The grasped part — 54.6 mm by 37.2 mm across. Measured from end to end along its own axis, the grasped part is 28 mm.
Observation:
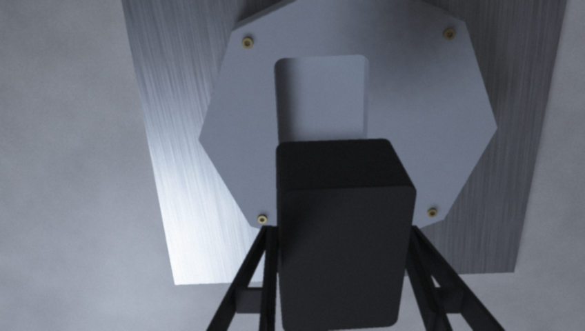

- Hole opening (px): [322, 121]
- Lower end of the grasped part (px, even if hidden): [330, 210]
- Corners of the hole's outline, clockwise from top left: [273, 58], [369, 54], [366, 176], [280, 180]
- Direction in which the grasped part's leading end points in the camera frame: [-0.08, -0.50, 0.86]
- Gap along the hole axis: 58.3 mm
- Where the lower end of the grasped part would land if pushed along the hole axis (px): [321, 141]
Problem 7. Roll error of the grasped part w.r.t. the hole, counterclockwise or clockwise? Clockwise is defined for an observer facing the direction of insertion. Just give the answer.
Clockwise
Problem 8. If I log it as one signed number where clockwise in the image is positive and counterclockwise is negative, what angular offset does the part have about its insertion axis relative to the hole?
3°
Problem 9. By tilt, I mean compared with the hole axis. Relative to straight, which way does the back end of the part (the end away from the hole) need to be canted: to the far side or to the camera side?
Camera side
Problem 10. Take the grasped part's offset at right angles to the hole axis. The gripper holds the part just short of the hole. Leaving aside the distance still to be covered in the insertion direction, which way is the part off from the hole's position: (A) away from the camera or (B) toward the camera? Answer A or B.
A
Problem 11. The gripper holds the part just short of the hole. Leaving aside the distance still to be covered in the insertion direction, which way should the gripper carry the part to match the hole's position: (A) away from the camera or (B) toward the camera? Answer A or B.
B
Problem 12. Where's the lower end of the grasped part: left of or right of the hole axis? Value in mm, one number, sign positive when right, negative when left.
-1.5
